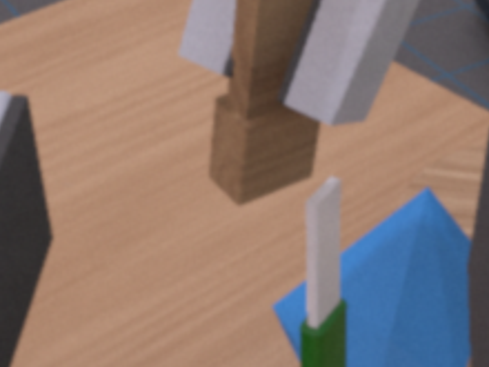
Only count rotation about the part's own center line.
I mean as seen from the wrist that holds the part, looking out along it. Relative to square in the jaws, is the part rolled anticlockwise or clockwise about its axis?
Clockwise

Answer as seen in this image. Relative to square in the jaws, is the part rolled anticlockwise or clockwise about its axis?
Clockwise
